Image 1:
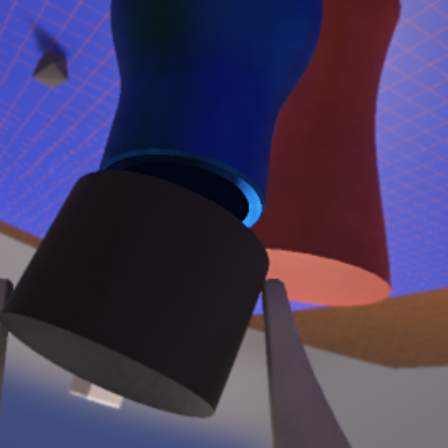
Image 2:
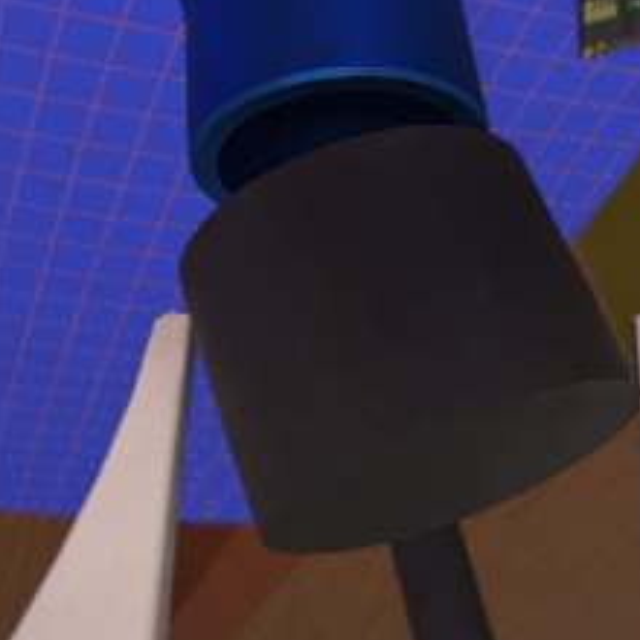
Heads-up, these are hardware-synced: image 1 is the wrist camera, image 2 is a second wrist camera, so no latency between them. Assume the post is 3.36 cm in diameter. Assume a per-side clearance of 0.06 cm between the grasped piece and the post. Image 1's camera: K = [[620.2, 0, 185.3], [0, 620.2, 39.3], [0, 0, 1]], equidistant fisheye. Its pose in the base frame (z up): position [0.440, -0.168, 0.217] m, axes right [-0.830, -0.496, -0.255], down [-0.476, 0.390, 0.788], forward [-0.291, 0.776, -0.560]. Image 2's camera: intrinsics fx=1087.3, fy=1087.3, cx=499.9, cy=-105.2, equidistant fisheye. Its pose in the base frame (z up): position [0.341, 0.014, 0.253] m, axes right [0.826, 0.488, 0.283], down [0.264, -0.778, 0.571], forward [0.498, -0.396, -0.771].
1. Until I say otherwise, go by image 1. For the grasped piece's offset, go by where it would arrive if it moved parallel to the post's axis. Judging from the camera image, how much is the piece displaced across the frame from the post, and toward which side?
0.7 mm toward the left
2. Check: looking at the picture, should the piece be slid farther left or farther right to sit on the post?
Farther right
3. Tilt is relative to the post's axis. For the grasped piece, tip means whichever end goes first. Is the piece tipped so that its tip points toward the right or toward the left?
Its tip points toward the right.
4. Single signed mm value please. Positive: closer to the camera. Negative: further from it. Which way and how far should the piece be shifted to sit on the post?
-1.8
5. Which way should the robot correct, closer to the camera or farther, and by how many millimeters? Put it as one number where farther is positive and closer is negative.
+1.8 mm
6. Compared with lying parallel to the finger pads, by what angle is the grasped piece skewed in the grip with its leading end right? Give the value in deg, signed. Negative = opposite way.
22
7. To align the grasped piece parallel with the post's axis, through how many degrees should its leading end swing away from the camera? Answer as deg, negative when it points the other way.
1
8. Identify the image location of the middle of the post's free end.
(179, 200)
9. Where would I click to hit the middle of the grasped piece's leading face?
(168, 233)
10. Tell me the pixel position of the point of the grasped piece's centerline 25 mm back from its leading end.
(112, 352)
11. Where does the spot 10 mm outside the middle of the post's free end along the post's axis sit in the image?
(169, 246)
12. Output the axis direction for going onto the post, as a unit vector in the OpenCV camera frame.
[0.17, -0.71, 0.69]
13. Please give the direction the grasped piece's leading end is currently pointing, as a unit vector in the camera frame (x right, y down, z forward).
[0.37, -0.67, 0.65]
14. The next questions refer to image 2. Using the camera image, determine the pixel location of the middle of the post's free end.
(341, 162)
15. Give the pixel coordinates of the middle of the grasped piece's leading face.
(356, 236)
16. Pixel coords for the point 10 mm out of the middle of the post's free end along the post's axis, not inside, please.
(352, 242)
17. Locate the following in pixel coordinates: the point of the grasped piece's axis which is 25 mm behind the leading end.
(443, 444)
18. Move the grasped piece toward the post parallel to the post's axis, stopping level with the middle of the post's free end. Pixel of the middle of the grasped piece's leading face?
(347, 170)
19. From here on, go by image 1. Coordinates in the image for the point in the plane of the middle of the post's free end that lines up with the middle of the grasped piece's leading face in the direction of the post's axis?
(176, 195)
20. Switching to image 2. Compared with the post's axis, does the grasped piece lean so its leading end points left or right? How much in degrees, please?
Left, 12°
